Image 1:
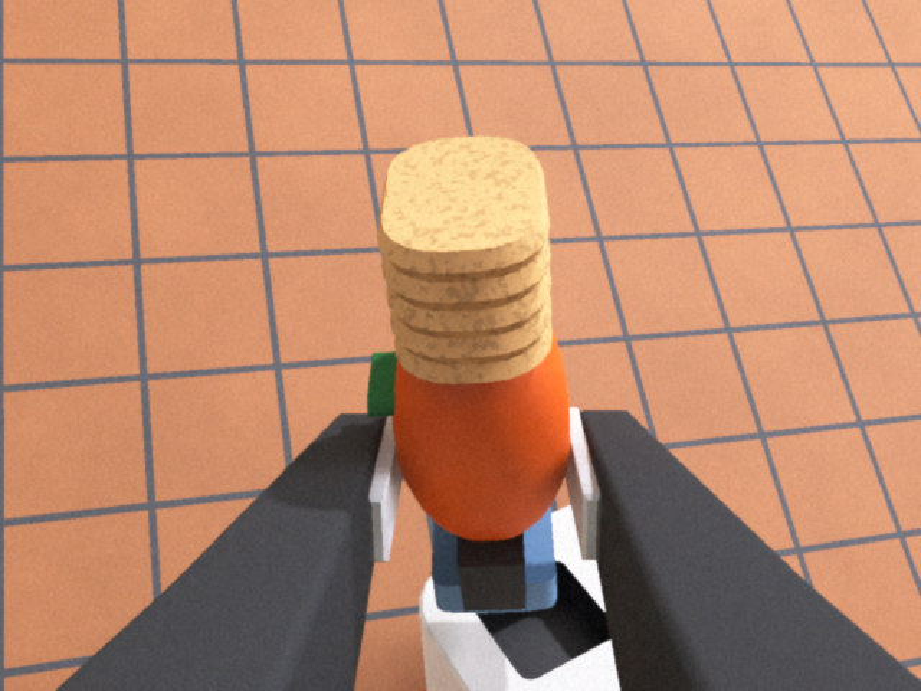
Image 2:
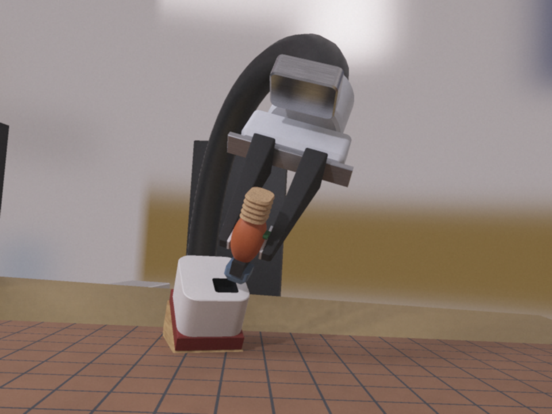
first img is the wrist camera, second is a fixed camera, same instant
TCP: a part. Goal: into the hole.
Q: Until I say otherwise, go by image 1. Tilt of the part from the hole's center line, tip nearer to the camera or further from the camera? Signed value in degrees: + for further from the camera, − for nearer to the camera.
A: 2

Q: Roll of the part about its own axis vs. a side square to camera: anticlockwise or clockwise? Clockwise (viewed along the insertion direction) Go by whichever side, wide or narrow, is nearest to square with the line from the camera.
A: clockwise

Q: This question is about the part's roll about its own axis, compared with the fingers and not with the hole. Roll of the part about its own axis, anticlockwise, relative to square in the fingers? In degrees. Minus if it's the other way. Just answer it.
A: 0

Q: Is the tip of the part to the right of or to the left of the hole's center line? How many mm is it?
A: 7.3 mm left

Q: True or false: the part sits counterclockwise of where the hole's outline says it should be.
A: False.

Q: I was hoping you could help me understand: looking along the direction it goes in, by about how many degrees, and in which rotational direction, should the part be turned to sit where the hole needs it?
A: 30° counterclockwise

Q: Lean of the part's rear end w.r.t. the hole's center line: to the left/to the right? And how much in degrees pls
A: 2 deg left

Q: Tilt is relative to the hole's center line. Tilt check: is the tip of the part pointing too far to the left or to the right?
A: right

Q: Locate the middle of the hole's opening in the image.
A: (543, 616)

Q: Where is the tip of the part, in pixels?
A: (496, 580)

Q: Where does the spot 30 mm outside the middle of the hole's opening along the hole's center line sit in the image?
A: (546, 485)

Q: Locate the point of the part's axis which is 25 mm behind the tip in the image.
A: (486, 470)

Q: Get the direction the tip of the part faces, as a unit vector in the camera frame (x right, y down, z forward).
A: [0.08, 0.76, 0.64]

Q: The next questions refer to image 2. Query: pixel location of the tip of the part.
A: (236, 278)

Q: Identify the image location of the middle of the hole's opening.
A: (225, 285)

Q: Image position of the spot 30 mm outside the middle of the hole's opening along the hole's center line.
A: (232, 251)

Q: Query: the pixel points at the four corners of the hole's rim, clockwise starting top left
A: (211, 277), (234, 278), (239, 292), (215, 292)

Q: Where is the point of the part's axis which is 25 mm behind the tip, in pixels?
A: (244, 249)

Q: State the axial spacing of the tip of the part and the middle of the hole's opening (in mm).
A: 9.1

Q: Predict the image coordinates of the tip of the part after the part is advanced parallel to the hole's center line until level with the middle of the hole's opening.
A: (234, 288)

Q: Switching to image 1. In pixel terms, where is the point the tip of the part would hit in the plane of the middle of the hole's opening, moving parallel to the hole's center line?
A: (497, 617)

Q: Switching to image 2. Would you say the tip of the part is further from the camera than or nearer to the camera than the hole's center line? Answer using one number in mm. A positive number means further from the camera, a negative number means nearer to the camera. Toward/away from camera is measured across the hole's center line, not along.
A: -1.5

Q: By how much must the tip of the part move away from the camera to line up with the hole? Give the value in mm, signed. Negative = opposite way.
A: 1.5
